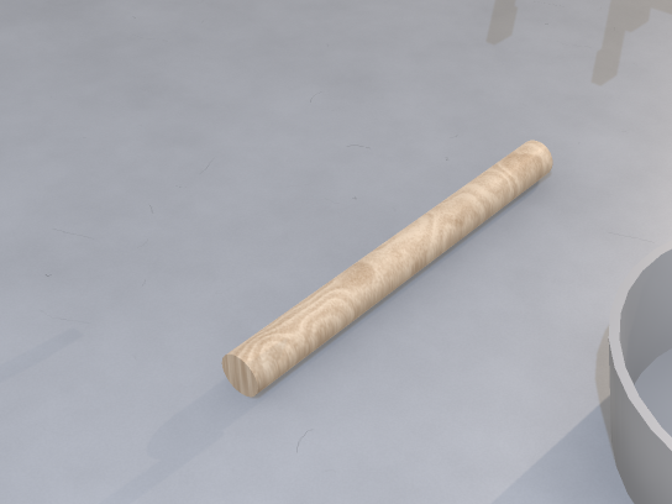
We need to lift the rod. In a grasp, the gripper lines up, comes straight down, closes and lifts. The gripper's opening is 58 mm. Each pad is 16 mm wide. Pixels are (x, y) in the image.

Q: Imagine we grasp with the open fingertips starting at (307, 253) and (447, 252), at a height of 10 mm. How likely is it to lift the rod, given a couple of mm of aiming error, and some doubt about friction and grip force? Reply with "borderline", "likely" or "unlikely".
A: borderline
